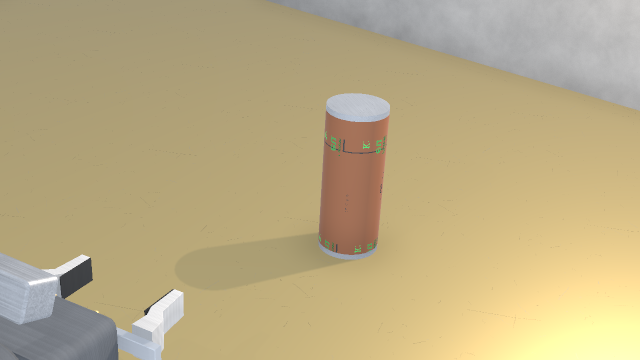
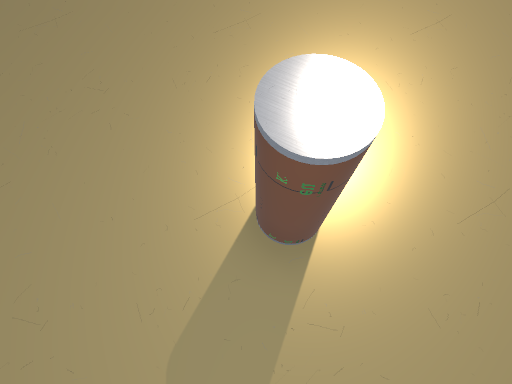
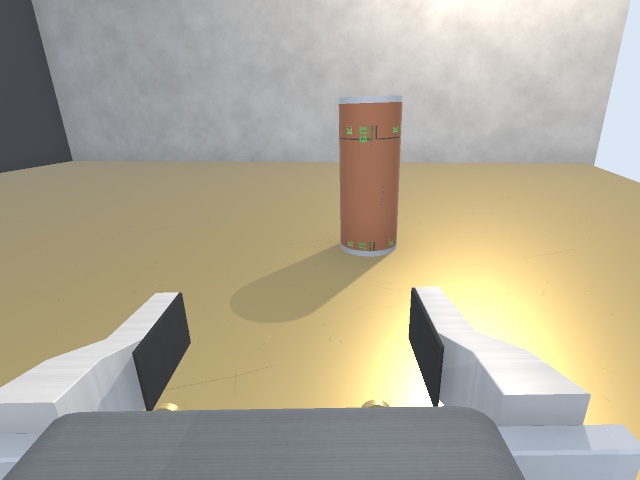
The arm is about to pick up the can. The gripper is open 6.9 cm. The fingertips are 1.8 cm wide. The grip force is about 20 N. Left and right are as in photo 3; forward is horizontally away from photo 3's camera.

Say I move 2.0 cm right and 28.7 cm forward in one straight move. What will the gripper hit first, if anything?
The can

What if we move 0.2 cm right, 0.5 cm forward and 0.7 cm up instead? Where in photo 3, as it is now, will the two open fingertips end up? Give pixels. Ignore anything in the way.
[195, 291] and [414, 286]

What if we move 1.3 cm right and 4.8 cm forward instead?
[253, 257] and [413, 253]

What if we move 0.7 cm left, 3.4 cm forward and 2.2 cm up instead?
[189, 219] and [372, 214]

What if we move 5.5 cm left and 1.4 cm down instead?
[23, 359] and [234, 355]
